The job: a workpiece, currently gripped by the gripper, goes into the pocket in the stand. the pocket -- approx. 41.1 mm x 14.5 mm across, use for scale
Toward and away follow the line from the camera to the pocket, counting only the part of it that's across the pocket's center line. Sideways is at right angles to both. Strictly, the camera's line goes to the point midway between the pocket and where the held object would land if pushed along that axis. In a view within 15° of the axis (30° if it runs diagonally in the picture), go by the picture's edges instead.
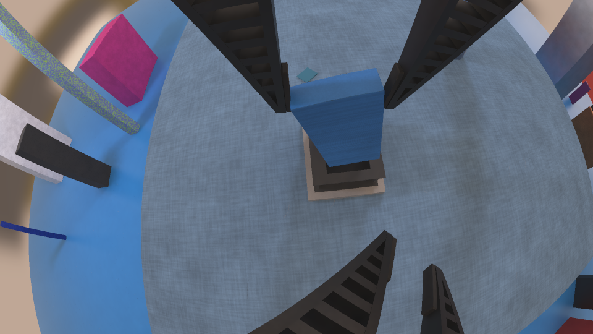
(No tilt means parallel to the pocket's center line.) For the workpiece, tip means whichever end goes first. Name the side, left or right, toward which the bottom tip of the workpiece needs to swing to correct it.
left
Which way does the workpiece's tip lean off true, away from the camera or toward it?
Away
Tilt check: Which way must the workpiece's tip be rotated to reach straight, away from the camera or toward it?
The tip must be rotated 5.4° toward the camera.
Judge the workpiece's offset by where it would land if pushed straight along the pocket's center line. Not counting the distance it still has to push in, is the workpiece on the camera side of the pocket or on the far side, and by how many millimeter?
On the camera side, 4 mm.
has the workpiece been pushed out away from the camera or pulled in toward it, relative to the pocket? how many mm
pulled in toward the camera, 4 mm
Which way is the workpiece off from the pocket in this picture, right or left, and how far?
Right, 2 mm
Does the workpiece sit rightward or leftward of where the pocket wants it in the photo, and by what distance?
Rightward, 2 mm
